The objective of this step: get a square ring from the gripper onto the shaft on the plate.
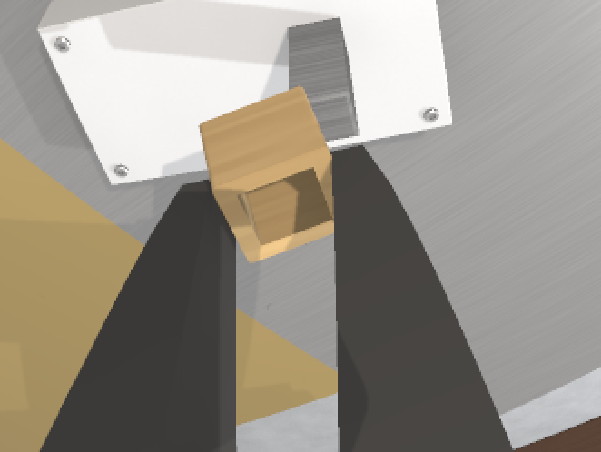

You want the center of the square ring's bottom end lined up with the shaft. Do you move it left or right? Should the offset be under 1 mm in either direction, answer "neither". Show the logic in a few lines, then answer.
Leading end at (266, 143), shaft at (325, 121)
Gap along the axis ≈ 11.5 mm
Pushed straight on, it lands at (266, 109)
Its miss has a component of 57.7 px left
Scale that way ≈ 4.66 px/mm
Offset = 57.7 / 4.66 = 12.4 mm
Answer: Right
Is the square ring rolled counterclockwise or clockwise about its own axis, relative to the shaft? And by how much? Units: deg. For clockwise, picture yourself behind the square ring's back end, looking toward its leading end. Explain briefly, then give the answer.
Across its leading end, its midline runs from (216, 162) to (316, 124)
Matched to the shaft, that would run from (215, 160) to (317, 127)
So it's rolled about 3° counterclockwise
Answer: Counterclockwise, 3°
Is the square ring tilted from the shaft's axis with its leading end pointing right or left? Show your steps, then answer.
Leading end at (266, 143)
10 mm back along its center line: (276, 175)
If it were straight, that would be at (265, 177)
The difference has a component of 10.9 px right
At about 5.24 px/mm, that's 10.9 / 5.24 = 2.1 mm
Its back end leans asin(2.1 / 10) = 12° that way, so its leading end points left
Answer: Left
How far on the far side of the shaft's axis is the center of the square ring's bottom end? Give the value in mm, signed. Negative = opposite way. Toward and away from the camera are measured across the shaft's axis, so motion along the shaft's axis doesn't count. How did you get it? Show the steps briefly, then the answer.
Leading end at (266, 143), shaft at (325, 121)
Gap along the axis ≈ 11.5 mm
Pushed straight on, it lands at (266, 109)
Its miss has a component of 13.7 px towards the camera
Scale that way ≈ 3.66 px/mm
Offset = 13.7 / 3.66 = 3.7 mm
Answer: -3.7
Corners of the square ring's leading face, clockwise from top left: (197, 123), (301, 84), (329, 162), (233, 198)
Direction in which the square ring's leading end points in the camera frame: [-0.21, -0.50, 0.84]
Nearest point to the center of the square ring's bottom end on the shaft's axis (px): (327, 156)
